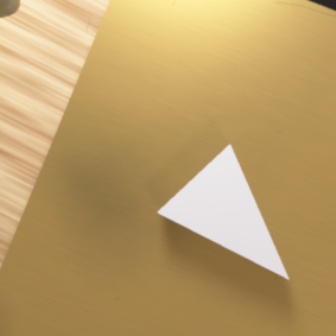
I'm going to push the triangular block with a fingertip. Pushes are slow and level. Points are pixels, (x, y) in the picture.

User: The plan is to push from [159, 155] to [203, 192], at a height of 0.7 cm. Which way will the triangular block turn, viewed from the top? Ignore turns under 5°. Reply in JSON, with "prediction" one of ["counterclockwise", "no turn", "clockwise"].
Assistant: {"prediction": "no turn"}
